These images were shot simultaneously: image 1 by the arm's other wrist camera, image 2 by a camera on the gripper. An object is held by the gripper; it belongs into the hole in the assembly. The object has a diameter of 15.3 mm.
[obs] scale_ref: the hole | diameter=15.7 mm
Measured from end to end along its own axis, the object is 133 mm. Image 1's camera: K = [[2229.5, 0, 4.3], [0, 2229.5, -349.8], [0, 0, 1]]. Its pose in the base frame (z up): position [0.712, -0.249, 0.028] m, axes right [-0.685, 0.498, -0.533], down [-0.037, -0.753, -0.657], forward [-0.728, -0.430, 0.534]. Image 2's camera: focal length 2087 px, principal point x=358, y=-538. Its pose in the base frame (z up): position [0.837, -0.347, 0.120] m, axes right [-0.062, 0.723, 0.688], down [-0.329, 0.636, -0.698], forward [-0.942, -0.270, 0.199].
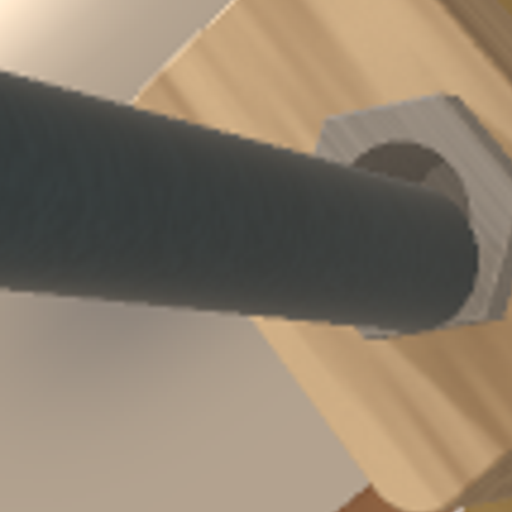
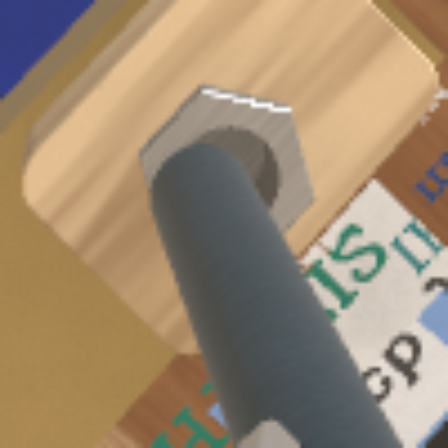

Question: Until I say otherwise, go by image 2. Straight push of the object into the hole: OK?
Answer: Not yet. Swing the object's rear end 2° left and 2° up in the image, pivoting on its tip. Move the object 4.2 mm right and 1.9 mm up in the image. Then push it straight in.
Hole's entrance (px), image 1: x=401, y=215
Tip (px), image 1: x=408, y=257
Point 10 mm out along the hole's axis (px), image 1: x=365, y=211
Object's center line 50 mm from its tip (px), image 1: x=220, y=221
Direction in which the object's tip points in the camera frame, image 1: [0.48, 0.29, 0.83]
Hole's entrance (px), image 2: x=228, y=179
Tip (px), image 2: x=200, y=196
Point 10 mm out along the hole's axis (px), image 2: x=233, y=193
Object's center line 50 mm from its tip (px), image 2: x=244, y=292
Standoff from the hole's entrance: 1.8 mm
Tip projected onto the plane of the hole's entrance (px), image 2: x=200, y=193
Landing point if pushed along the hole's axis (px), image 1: x=415, y=257
